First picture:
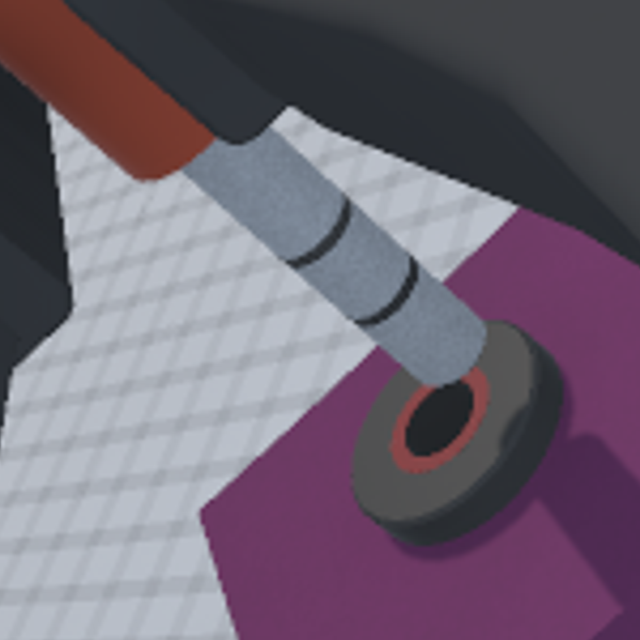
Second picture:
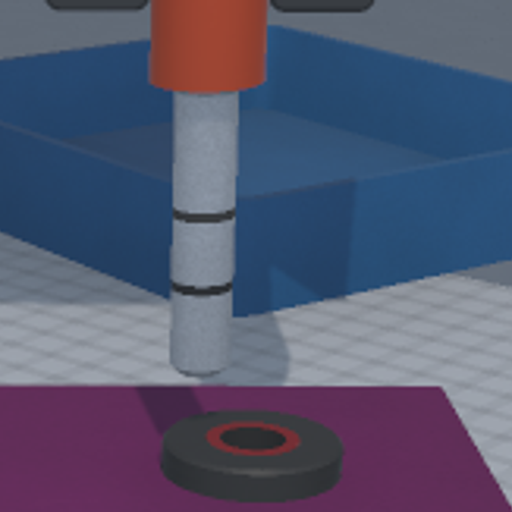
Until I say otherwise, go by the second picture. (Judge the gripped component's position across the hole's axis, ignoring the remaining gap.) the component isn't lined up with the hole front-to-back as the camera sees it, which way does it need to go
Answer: forward, toward the camera

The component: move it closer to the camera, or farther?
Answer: Closer

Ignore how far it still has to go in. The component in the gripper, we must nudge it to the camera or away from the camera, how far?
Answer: To the camera, 3 mm.

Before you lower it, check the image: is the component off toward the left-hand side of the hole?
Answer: Yes

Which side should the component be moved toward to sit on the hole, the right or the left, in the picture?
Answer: right

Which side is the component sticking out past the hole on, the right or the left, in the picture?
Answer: left

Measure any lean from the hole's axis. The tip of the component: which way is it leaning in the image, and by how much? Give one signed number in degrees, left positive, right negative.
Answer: -2°

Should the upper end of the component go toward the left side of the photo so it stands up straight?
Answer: No
